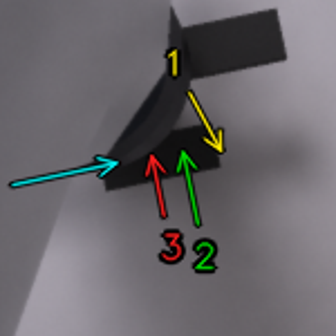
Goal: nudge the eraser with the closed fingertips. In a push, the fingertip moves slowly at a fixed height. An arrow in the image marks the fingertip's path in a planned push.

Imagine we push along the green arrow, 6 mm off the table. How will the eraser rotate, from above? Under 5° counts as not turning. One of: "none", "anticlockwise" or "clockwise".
anticlockwise
